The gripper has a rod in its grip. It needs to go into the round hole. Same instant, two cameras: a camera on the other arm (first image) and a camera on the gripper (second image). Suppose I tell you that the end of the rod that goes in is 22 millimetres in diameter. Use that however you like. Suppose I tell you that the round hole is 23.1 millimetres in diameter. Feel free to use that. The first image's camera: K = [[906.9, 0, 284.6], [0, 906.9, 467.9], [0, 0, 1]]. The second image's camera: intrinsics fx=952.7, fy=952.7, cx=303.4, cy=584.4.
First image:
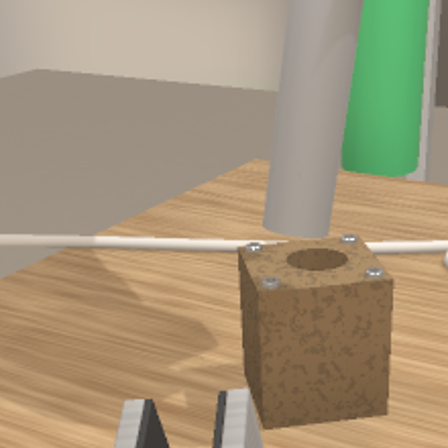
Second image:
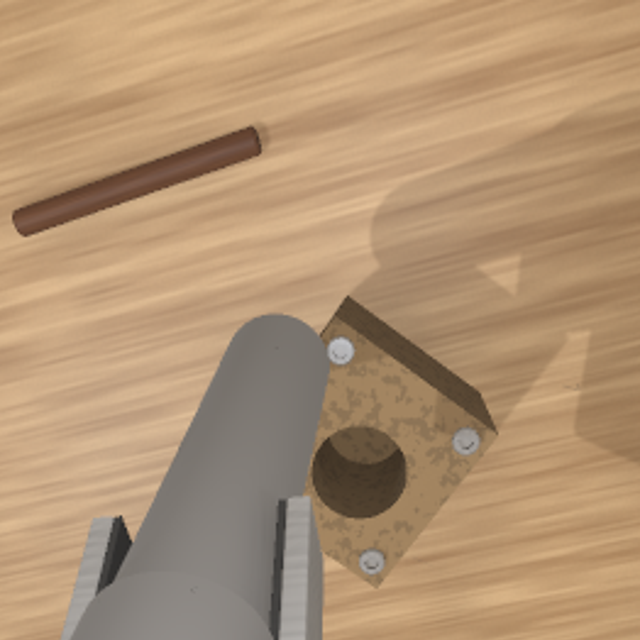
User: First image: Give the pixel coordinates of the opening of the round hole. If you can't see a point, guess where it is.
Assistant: (317, 259)

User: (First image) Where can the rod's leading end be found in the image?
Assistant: (295, 230)

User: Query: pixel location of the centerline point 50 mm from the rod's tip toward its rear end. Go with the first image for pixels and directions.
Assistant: (317, 65)

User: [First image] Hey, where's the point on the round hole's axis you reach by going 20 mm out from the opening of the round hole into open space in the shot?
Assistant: (316, 205)

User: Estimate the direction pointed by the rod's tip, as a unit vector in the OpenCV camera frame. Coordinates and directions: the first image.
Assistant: [-0.13, 0.89, 0.43]

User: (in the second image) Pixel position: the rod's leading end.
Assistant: (277, 365)

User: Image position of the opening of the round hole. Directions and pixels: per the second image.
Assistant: (359, 473)

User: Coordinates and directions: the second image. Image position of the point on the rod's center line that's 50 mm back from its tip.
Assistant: (240, 473)

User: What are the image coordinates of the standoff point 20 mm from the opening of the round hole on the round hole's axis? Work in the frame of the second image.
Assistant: (355, 496)

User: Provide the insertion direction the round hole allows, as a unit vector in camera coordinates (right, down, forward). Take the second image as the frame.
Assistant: [0.09, -0.37, 0.93]

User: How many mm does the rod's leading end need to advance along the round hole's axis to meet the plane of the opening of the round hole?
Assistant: 22.3 mm

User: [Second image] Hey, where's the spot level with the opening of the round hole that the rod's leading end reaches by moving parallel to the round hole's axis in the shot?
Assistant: (288, 350)

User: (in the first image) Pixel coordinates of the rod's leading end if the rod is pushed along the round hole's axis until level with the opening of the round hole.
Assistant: (296, 293)

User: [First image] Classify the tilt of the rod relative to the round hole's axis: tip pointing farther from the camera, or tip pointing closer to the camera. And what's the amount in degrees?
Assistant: Closer, 8 deg

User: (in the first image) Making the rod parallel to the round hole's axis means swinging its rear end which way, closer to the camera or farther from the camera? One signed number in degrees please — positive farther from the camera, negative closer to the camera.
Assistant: -8

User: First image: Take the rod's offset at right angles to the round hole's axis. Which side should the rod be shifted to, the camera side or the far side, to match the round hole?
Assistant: The far side, 32.6 mm.

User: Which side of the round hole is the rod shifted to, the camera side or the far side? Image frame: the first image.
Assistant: The camera side, 32.6 mm.

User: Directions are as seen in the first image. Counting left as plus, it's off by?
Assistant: 7.4 mm

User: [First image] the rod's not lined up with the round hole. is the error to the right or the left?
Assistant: to the left

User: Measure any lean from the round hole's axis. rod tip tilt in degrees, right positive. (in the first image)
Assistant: -9

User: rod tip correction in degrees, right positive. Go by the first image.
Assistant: 9

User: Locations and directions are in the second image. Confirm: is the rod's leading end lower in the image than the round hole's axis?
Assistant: No

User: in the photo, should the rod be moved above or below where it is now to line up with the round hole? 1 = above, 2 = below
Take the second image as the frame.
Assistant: 2

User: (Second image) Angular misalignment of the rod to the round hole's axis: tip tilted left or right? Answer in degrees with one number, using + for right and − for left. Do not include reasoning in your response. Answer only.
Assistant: 1
